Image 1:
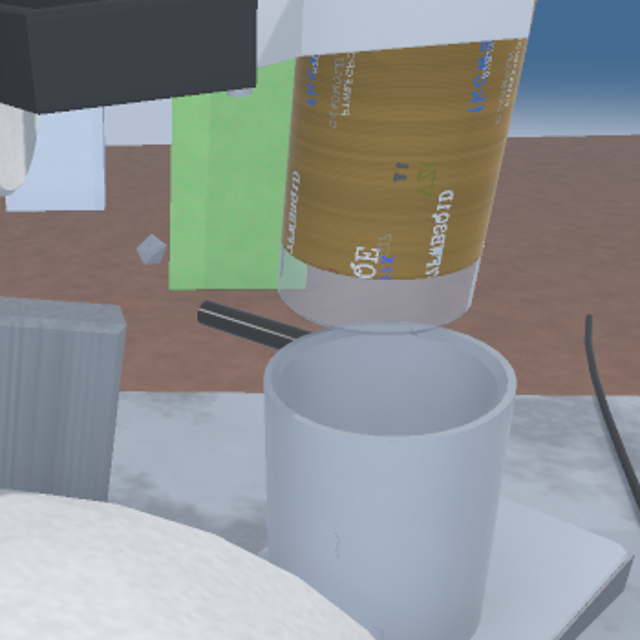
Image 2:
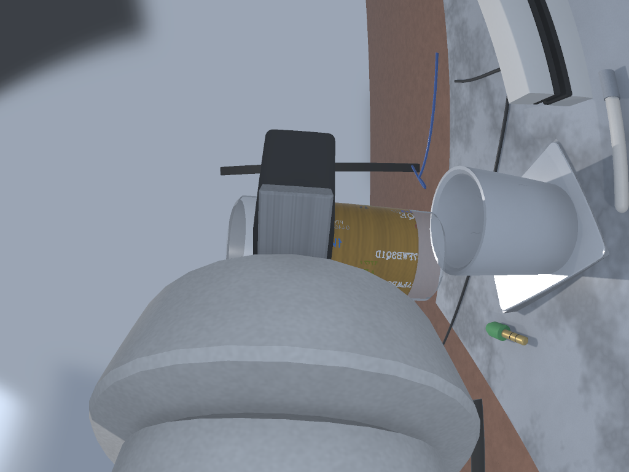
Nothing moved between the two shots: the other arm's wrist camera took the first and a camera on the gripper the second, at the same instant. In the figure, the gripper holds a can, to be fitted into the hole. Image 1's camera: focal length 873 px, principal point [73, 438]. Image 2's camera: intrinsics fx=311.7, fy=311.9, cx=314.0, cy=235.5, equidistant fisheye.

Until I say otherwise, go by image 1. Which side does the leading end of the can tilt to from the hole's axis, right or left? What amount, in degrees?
left, 5°
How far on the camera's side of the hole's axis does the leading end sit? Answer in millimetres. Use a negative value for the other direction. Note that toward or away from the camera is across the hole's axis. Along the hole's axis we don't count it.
-20.0
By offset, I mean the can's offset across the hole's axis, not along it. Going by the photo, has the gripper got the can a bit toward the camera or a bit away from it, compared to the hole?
A bit away from the camera, 20.0 mm.
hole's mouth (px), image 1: [384, 374]
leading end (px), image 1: [371, 297]
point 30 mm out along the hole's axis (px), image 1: [391, 257]
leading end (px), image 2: [429, 256]
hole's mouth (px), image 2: [454, 220]
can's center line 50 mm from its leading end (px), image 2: [335, 249]
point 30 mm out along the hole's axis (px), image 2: [402, 216]
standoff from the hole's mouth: 11.1 mm
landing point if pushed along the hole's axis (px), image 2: [446, 257]
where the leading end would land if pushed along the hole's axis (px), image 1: [369, 336]
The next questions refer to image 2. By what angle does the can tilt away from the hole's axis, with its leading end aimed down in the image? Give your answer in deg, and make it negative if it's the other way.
2
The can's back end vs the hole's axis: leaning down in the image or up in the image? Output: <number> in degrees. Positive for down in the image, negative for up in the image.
-2
